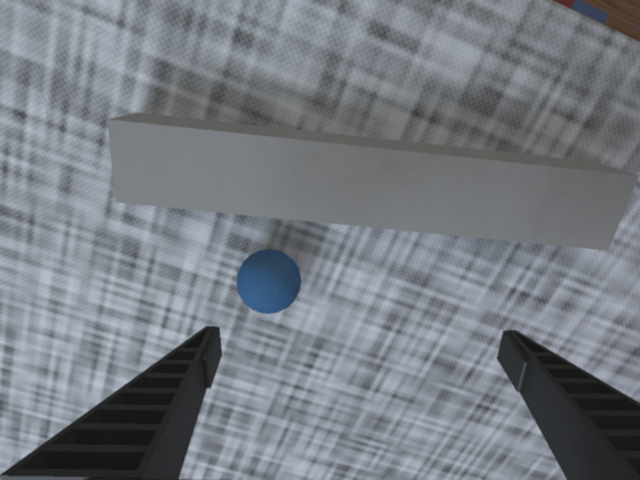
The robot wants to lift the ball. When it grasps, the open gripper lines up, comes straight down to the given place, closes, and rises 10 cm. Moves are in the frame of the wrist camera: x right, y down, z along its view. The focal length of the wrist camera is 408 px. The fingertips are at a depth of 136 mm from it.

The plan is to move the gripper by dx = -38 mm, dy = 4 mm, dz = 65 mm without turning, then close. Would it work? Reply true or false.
false

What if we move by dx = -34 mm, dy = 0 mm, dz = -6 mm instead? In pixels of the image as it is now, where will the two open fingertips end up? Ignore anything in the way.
(109, 345) and (400, 348)

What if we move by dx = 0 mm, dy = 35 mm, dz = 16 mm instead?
(231, 423) and (480, 426)

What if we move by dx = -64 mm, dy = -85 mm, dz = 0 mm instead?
(28, 85) and (307, 90)

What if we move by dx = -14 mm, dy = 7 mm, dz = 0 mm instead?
(178, 362) and (456, 365)
